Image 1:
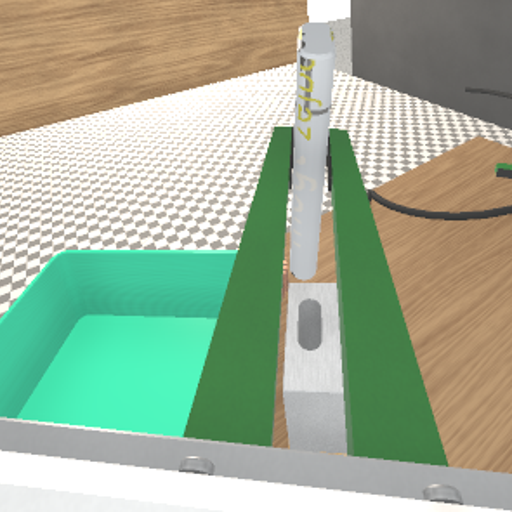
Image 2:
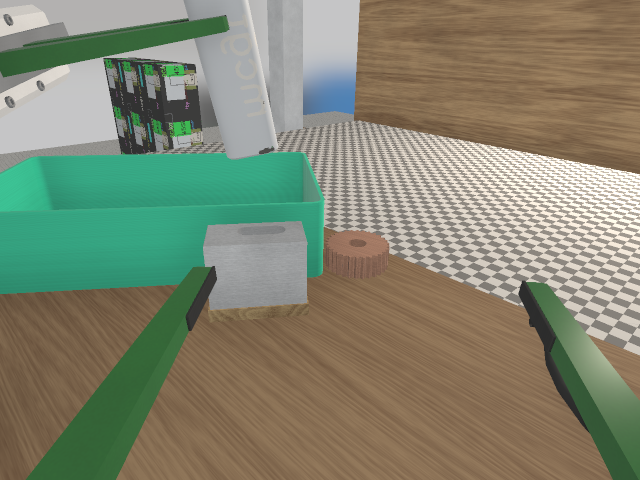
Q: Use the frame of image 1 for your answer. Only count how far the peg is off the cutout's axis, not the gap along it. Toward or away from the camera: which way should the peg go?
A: Away from the camera
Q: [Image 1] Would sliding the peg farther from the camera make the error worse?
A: No
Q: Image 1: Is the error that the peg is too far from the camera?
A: No
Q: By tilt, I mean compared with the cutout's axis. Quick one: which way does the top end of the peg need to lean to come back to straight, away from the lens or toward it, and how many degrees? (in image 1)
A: Away from the lens, 11°
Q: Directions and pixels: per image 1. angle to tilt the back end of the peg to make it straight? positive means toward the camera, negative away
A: -11°
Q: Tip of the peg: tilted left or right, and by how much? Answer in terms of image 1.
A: Left by 5°
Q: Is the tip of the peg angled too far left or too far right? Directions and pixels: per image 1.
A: Too far left
